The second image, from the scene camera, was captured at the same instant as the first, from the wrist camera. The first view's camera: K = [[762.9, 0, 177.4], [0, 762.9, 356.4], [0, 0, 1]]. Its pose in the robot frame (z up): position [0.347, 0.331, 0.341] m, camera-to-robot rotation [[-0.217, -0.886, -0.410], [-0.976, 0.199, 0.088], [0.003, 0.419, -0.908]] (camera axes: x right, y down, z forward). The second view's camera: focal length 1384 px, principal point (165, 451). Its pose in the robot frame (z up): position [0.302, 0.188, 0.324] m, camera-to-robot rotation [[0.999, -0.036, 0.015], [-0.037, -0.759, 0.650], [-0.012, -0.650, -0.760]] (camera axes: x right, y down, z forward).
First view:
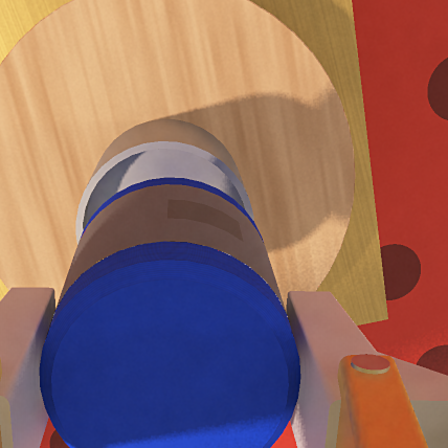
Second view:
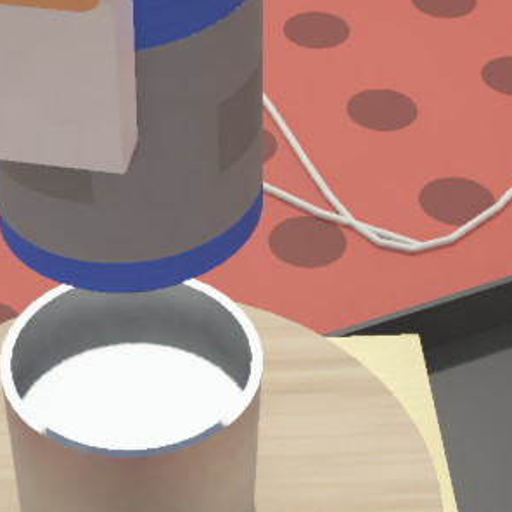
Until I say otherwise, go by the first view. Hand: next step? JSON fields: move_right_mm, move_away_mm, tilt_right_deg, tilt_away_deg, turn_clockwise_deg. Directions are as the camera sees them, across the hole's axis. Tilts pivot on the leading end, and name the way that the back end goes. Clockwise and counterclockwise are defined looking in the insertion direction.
{"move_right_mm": -1.5, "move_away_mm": 1.3, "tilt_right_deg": 0, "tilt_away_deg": -3, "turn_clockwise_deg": 0}
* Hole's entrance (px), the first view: (165, 232)
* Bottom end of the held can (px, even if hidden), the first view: (171, 269)
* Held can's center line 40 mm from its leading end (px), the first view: (170, 364)
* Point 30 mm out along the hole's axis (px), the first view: (163, 273)
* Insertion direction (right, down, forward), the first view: [0.00, -0.42, 0.91]
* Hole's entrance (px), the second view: (131, 357)
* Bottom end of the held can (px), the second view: (130, 213)
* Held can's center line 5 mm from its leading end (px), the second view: (128, 185)
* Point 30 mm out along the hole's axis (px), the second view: (124, 211)
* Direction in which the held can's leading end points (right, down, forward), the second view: [0.06, 0.65, 0.75]
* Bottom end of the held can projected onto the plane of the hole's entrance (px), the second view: (136, 365)
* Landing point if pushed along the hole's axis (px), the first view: (171, 227)

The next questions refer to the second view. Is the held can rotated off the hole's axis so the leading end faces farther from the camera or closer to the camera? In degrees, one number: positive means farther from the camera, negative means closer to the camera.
-1
